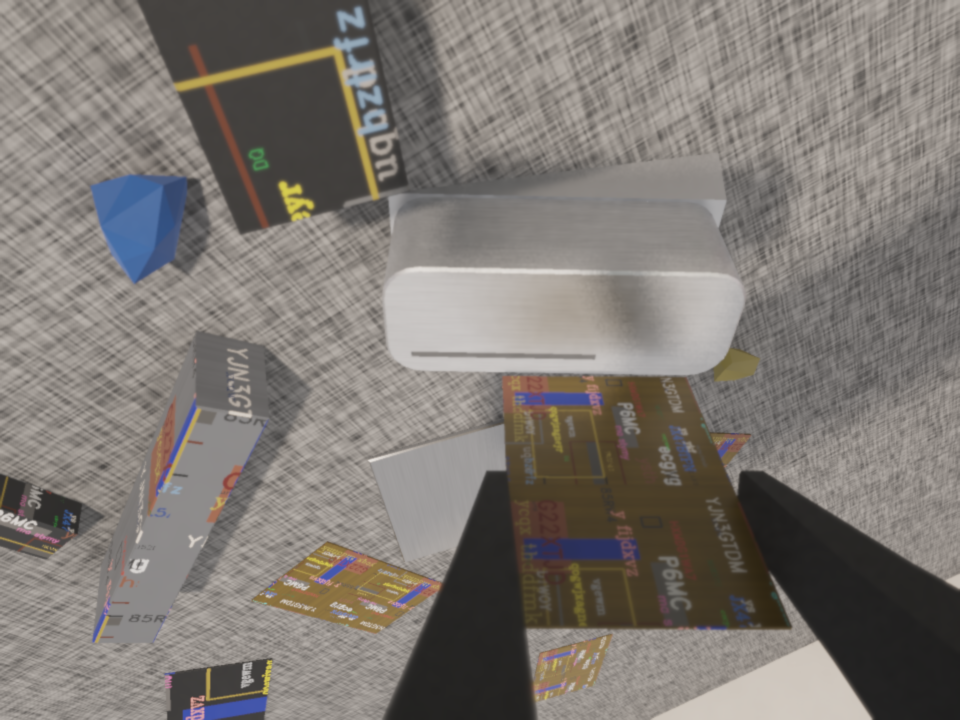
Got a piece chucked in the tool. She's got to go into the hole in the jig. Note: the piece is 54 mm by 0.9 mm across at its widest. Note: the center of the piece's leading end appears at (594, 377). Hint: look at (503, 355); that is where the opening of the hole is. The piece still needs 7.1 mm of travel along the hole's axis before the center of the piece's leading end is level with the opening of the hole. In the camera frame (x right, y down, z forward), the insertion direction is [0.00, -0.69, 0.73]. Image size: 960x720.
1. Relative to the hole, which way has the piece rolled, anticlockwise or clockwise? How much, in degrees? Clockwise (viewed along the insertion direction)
1° anticlockwise
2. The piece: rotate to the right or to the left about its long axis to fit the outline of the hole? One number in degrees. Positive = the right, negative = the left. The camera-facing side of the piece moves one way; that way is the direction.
1
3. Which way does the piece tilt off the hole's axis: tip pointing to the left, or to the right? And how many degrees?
1° left
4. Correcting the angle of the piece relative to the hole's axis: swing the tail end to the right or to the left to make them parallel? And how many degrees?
1° left
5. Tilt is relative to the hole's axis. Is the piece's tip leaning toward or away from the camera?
It's leaning away from the camera.
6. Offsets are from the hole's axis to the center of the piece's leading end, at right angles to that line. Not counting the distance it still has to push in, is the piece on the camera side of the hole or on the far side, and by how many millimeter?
On the far side, 5.7 mm.
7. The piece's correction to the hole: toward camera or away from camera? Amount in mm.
Toward camera, 5.7 mm.
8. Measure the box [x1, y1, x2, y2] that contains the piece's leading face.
[507, 375, 681, 378]
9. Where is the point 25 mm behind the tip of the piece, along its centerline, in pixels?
(606, 430)
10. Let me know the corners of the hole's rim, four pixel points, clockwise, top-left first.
(411, 351), (595, 354), (594, 359), (412, 356)
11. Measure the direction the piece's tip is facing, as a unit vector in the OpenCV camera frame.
[0.01, -0.54, 0.84]
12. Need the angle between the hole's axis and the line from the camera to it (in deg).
43
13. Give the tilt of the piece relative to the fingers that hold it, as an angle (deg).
20
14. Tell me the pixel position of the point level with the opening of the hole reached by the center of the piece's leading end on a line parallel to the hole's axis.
(591, 360)
